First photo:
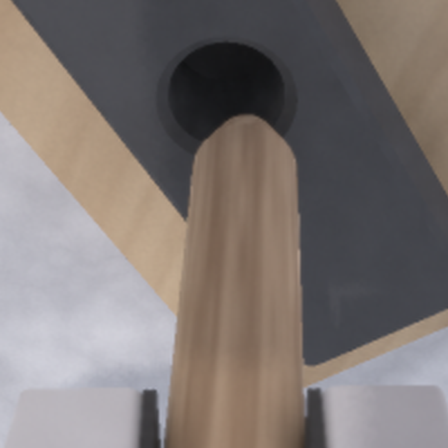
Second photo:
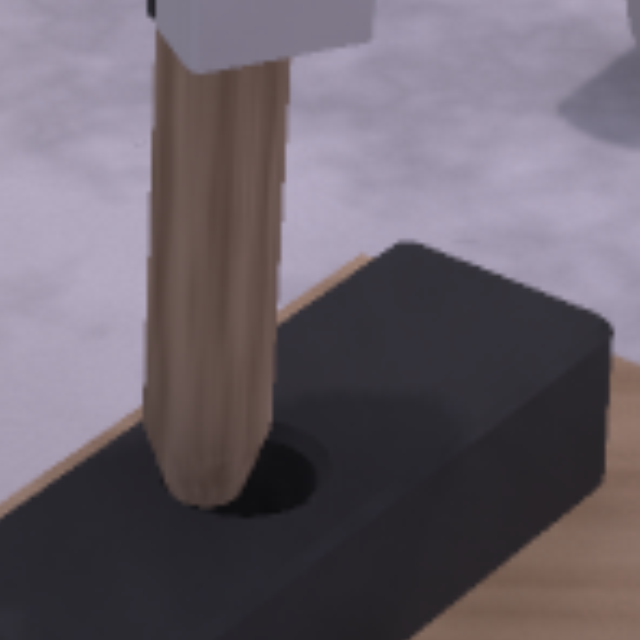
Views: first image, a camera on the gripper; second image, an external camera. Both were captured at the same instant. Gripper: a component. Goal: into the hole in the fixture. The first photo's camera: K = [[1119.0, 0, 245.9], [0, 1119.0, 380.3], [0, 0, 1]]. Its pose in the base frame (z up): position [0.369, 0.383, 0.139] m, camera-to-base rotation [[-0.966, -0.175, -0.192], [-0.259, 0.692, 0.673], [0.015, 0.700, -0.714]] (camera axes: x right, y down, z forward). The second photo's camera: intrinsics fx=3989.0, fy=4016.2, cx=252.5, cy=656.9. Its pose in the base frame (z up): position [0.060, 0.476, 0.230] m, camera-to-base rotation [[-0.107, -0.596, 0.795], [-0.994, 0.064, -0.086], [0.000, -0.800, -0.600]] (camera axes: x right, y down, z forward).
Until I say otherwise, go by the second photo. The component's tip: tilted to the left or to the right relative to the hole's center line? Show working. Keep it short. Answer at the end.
Tip at (204, 487)
30 mm back along its center line: (217, 181)
If it were straight, that would be at (201, 190)
The difference has a component of 16.2 px to the right
At about 11.88 px/mm, that's 16.2 / 11.88 = 1.4 mm
Its back end leans asin(1.4 / 30) = 3° that way, so its tip points to the left
=> left

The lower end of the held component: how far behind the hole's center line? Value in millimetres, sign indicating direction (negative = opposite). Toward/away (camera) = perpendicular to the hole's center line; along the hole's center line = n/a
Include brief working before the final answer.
The second photo: tip at (204, 487), hole at (245, 466)
The first photo: tip at (246, 141), hole at (226, 102)
Let g be the gap along the axis, d the offset away from the second photo's camera, and s the offset to the right in the second photo
s ≈ -3.7 mm
In the second photo it looks -1.8 mm out along the axis: 0.83 g + 0.56 d = -1.8
In the first photo it looks 2.2 mm across the axis (right is positive): -0.94 d + 0.35 s = 2.2
Solving: g = 0.3 mm, d = -3.7 mm
=> -3.7

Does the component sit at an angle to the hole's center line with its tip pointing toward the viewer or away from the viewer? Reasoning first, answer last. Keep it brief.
If it were straight, the component would be seen about 56° from end-on
It's seen about 59° from end-on
Its back end leans 59 - 56 = 3° away from the viewer, so its tip points toward the viewer
=> toward

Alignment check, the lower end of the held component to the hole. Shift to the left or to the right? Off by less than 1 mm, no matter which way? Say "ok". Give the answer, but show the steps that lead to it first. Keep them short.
Tip at (204, 487), hole at (245, 466)
Gap along the axis ≈ 0.4 mm
Pushed straight in, it lands at (204, 490)
Its miss has a component of 41.2 px to the left
Scale that way ≈ 11.25 px/mm
Offset = 41.2 / 11.25 = 3.7 mm
=> right
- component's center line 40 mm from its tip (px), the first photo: (237, 371)
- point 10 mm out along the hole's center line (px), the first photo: (226, 152)
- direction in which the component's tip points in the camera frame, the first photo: [0.02, -0.66, 0.76]
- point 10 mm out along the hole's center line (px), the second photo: (245, 371)
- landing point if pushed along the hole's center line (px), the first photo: (246, 139)

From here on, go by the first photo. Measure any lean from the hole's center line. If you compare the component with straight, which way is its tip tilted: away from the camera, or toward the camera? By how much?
Away from the camera, 4 degrees

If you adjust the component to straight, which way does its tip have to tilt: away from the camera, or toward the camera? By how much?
Toward the camera, 4 degrees
